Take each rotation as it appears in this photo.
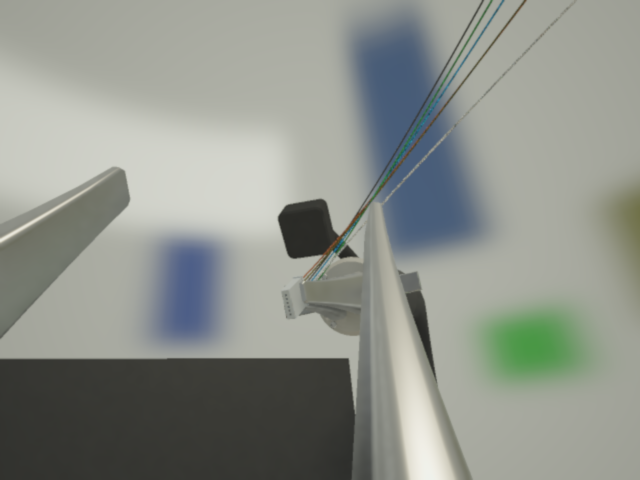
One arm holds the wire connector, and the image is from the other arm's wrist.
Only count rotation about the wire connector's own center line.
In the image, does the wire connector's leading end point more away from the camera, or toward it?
toward

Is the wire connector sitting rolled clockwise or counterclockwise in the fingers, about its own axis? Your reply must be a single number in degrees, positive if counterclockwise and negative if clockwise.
-6
